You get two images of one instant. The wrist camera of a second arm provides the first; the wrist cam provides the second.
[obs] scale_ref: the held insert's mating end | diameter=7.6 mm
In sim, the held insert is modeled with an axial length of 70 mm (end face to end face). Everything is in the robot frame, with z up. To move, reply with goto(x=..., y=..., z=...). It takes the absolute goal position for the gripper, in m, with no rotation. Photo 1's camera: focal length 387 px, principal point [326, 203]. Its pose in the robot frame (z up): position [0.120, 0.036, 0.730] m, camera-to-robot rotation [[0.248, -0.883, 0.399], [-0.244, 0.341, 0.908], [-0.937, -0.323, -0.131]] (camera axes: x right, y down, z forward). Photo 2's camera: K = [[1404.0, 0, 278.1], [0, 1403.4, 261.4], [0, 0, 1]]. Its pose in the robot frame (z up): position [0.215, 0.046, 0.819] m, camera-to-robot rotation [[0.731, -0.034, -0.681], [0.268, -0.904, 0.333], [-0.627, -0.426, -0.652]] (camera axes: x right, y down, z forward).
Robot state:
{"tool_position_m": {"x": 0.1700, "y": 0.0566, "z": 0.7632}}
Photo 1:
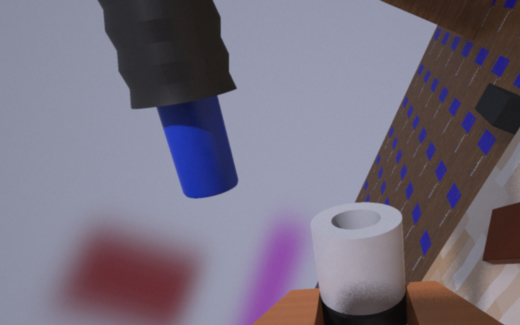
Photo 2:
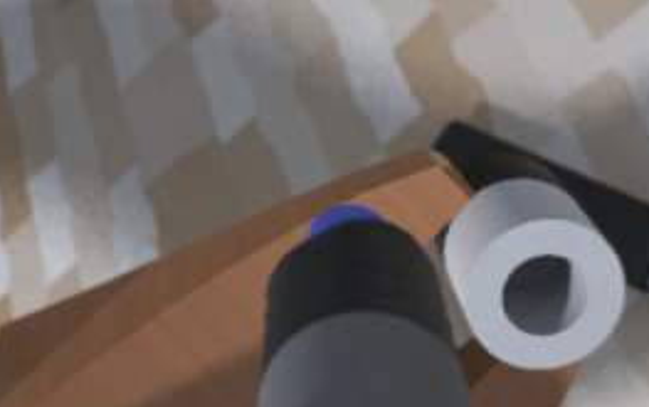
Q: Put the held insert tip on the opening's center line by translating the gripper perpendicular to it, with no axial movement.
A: goto(x=0.1814, y=0.0558, z=0.7456)
